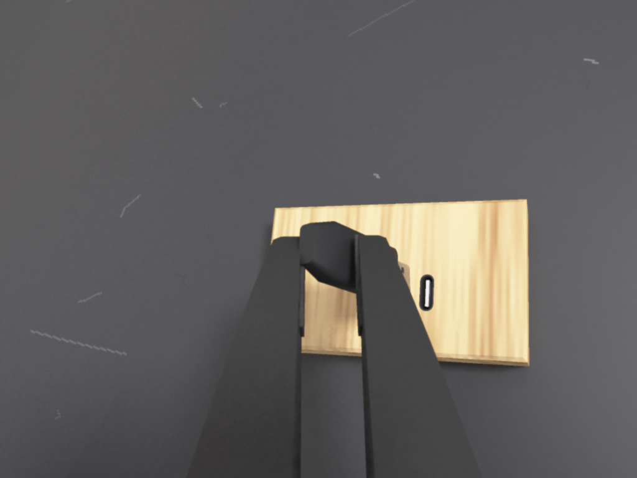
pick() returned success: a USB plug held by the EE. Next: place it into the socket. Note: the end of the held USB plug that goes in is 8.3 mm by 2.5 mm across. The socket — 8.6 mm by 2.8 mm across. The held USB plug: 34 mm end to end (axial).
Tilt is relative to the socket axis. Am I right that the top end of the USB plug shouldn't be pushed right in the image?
No
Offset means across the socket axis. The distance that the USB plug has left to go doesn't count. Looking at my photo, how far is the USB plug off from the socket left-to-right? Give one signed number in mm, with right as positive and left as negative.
-2 mm
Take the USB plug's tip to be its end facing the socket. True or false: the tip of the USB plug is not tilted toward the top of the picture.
True
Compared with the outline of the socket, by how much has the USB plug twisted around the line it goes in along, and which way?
Anticlockwise, 6°.
